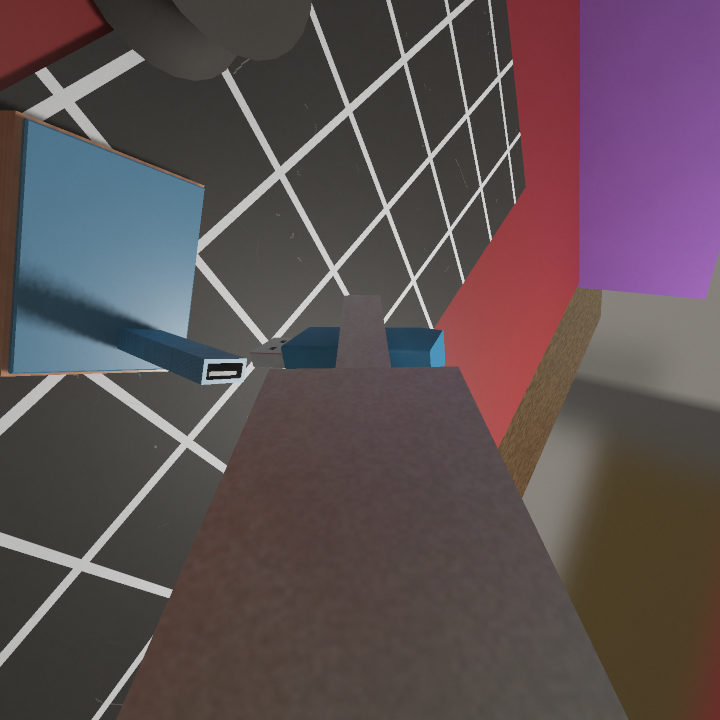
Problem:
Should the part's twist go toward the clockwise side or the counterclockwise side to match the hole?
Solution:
clockwise
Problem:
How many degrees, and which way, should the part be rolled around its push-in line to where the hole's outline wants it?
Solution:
21.9° clockwise.
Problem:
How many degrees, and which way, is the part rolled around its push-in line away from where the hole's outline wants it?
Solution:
21.9° counterclockwise.
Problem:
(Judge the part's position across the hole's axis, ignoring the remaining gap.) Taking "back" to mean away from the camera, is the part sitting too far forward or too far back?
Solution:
too far back
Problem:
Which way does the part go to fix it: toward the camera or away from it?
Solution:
Toward the camera, 1.9 mm.
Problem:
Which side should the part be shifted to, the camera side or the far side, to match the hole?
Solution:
The camera side, 1.9 mm.
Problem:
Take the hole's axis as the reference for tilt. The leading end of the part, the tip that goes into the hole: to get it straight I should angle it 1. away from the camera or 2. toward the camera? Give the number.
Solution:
1
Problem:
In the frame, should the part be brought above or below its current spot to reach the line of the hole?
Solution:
Below
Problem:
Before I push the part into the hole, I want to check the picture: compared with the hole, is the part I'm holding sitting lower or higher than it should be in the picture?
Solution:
higher
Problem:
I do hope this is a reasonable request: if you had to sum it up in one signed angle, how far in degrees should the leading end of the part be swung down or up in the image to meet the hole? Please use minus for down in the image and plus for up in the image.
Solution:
+12.6°
